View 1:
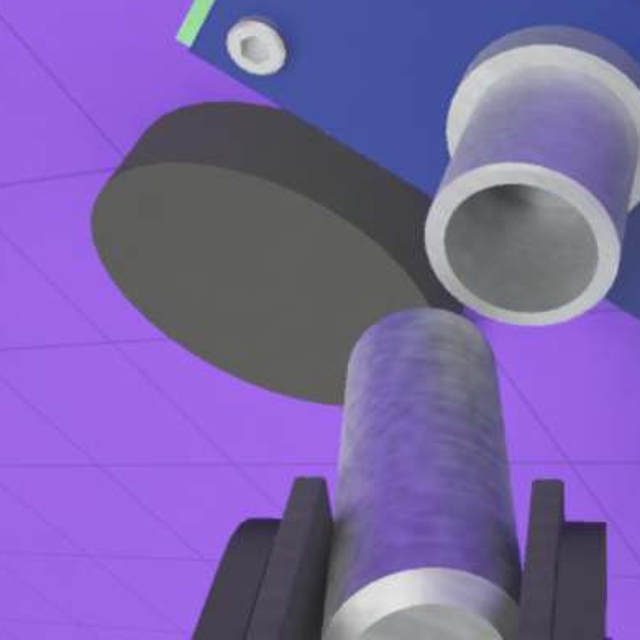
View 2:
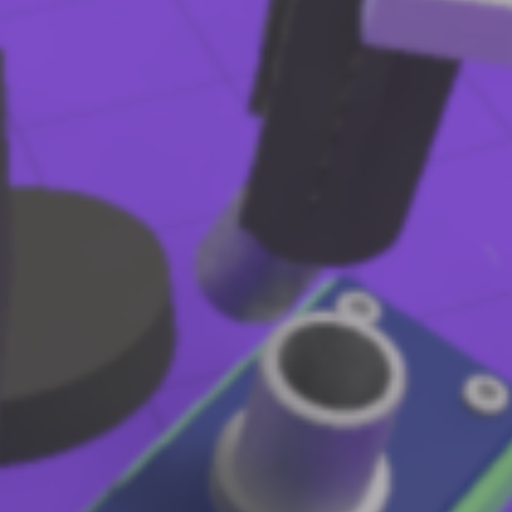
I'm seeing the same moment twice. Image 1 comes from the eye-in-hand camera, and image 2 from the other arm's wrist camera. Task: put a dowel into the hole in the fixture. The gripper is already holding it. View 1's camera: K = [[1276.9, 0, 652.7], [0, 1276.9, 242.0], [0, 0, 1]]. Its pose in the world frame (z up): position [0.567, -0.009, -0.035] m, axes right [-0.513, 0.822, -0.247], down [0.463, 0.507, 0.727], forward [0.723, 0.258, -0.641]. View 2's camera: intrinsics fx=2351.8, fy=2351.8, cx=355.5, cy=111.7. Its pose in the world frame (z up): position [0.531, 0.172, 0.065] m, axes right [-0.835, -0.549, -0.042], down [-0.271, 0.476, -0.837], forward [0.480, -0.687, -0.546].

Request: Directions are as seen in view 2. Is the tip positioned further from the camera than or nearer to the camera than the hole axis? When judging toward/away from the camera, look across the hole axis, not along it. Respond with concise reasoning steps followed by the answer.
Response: View 2: tip at (242, 279), hole at (334, 366)
View 1: tip at (422, 365), hole at (521, 250)
Let g be the gap along the axis, d the offset away from view 2's camera, and s the offset to the right in view 2
s ≈ -12.5 mm
In view 2 it looks 6.0 mm out along the axis: 0.67 g + 0.74 d + 0.03 s = 6.0
In view 1 it looks -5.3 mm across the axis (right is positive): -1.0 d - 0.1 s = -5.3
Solving: g = 2.3 mm, d = 6.6 mm
Answer: further
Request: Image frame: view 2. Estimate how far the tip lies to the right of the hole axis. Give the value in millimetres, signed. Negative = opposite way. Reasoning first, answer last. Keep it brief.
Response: Tip at (242, 279), hole at (334, 366)
Gap along the axis ≈ 2.3 mm
Pushed straight in, it lands at (239, 292)
Its miss has a component of 112.5 px to the left
Scale that way ≈ 9.01 px/mm
Offset = 112.5 / 9.01 = 12.5 mm
Answer: -12.5
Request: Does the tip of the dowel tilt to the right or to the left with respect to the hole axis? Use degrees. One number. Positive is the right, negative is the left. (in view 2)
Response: -13
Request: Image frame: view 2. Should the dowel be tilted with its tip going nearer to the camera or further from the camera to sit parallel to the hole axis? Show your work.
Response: Tip at (242, 279)
10 mm back along its center line: (274, 239)
If it were straight, that would be at (259, 217)
The difference has a component of 13.7 px nearer to the camera
At about 6.55 px/mm, that's 13.7 / 6.55 = 2.1 mm
Its tail end leans asin(2.1 / 10) = 12° that way, so its tip points further from the camera
Answer: nearer
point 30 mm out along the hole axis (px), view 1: (442, 515)
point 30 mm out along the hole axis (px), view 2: (395, 175)
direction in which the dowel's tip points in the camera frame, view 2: [-0.38, 0.49, 0.79]
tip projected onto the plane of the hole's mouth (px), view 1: (429, 349)
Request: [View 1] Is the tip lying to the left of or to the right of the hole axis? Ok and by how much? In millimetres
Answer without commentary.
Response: 4.7 mm left
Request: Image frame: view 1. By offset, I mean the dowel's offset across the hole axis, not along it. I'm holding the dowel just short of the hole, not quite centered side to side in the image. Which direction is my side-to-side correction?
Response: Rightward.
